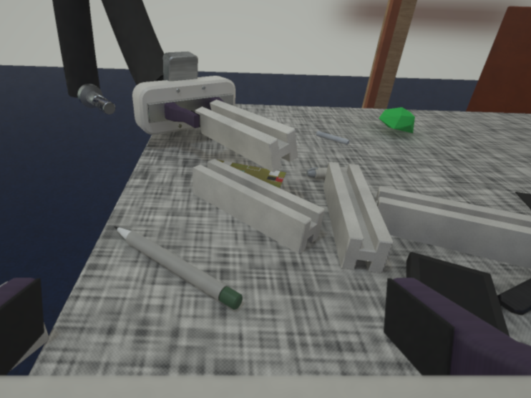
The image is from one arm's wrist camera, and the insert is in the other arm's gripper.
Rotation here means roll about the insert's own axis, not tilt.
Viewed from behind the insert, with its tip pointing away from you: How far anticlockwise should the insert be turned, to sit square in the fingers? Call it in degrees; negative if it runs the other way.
16
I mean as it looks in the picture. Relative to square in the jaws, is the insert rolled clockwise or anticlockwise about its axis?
anticlockwise
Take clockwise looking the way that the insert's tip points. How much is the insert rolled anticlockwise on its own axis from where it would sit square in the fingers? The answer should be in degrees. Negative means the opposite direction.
-16
